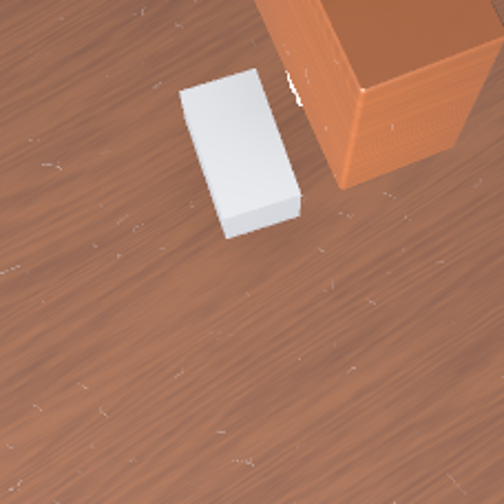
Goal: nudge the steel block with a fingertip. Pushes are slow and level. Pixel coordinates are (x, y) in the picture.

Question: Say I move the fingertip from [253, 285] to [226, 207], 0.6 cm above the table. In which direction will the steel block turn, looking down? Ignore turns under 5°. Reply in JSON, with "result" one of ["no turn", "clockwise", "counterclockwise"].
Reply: {"result": "clockwise"}
